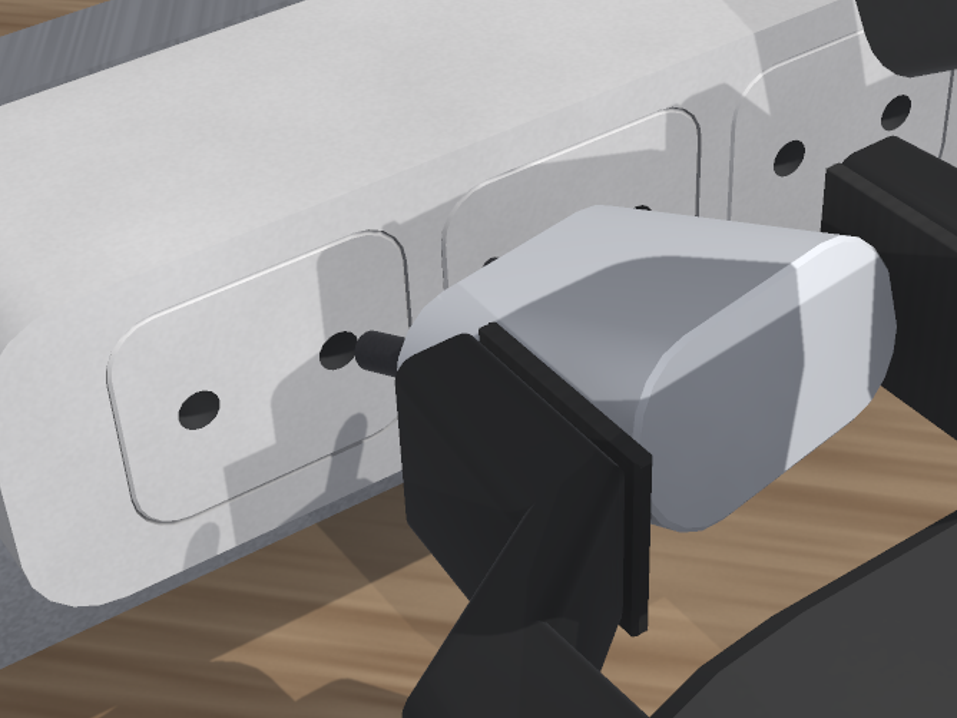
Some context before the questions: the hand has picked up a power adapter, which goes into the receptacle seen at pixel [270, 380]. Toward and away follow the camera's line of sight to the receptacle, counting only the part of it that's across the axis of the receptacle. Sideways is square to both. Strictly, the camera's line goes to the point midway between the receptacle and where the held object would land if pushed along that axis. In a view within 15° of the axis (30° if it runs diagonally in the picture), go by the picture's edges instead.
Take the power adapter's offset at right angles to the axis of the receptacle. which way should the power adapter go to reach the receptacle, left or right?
left

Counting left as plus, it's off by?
-18.6 mm

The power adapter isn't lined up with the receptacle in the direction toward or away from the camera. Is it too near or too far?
Too near

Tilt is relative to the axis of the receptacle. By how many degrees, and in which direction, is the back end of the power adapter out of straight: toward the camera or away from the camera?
10°, toward the camera

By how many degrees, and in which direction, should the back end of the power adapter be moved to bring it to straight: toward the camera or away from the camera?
10°, away from the camera

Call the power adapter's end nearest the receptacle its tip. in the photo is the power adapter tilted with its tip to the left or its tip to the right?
left
